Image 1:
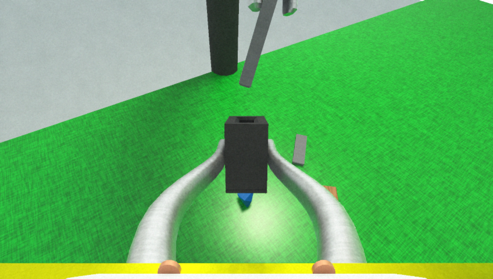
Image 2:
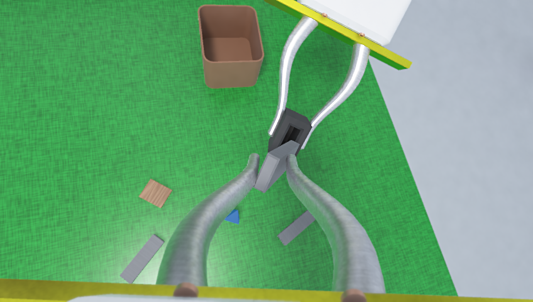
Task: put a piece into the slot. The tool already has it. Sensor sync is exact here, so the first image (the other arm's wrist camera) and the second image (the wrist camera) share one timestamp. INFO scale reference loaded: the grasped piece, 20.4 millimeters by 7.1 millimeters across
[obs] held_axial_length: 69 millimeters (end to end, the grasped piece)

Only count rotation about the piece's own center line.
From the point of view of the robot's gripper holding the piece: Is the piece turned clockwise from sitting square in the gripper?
Yes
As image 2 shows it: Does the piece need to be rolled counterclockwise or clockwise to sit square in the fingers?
Counterclockwise
